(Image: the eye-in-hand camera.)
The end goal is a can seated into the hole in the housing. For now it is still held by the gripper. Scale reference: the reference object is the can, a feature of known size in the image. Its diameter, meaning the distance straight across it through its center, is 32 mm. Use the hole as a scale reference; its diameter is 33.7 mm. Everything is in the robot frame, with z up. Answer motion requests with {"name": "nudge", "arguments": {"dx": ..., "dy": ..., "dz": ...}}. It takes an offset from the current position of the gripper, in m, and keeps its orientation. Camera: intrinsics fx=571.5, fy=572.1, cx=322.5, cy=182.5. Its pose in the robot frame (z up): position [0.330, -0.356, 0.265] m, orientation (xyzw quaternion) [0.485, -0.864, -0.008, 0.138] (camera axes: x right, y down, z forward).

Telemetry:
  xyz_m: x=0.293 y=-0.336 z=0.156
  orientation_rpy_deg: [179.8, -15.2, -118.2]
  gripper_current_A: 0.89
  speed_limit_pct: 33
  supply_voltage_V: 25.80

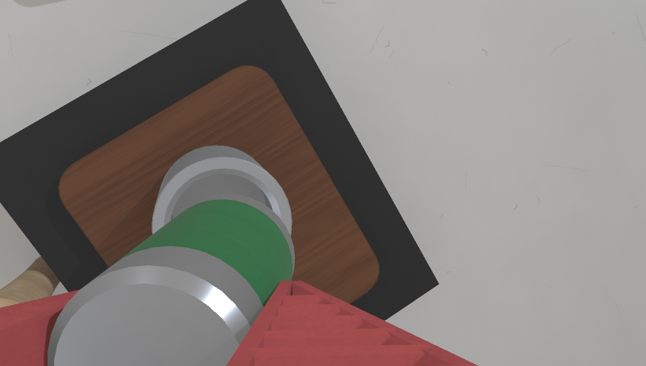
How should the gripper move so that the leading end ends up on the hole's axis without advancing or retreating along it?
{"name": "nudge", "arguments": {"dx": -0.002, "dy": 0.001, "dz": 0.000}}
